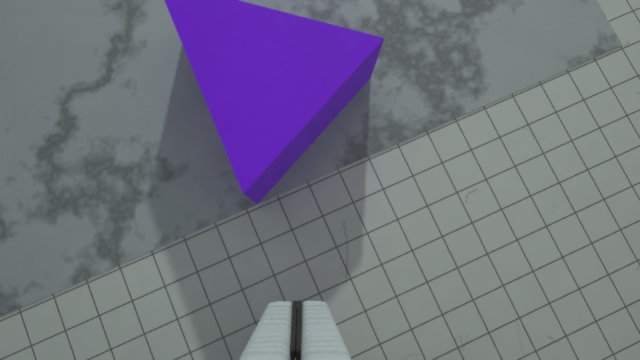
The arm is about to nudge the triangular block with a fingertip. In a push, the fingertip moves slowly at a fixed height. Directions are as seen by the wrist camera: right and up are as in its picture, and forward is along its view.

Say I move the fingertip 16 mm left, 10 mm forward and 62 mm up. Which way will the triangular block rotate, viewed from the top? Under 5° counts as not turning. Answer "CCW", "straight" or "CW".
CW

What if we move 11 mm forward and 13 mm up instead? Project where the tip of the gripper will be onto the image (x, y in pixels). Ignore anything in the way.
[300, 252]
